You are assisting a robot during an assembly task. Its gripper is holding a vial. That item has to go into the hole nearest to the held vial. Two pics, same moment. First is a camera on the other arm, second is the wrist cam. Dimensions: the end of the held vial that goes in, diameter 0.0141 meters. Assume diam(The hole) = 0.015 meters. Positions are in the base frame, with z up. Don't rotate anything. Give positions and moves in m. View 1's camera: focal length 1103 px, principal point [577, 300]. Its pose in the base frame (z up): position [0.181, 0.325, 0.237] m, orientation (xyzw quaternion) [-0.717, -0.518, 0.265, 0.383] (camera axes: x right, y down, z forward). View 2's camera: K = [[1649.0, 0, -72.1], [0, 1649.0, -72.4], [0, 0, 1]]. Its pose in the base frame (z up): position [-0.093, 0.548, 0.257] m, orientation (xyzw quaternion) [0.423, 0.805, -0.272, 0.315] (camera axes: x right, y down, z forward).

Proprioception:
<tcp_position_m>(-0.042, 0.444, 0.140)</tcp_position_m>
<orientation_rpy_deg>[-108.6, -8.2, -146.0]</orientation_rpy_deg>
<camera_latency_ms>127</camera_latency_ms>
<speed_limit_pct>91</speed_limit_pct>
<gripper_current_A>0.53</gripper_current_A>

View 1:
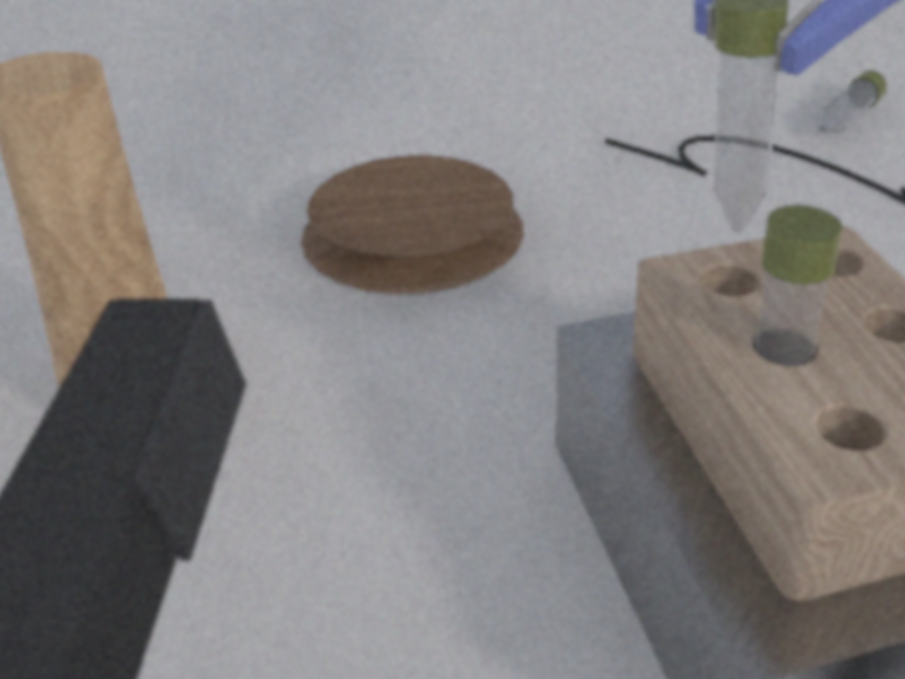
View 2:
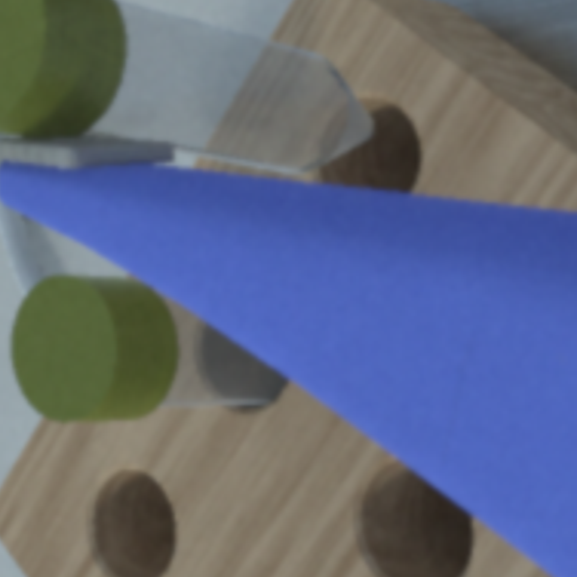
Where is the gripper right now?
(-0.042, 0.444, 0.140)
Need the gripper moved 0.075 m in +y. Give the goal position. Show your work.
Now at (-0.042, 0.444, 0.140)
Move by (0.000, 0.075, 0.000)
x: -0.042 + 0.000 = -0.042
y: 0.444 + 0.075 = 0.519
z: 0.140 + 0.000 = 0.140
So: (-0.042, 0.519, 0.140)
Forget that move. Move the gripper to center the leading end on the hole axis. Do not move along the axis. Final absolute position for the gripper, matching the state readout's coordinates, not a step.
(-0.036, 0.440, 0.140)
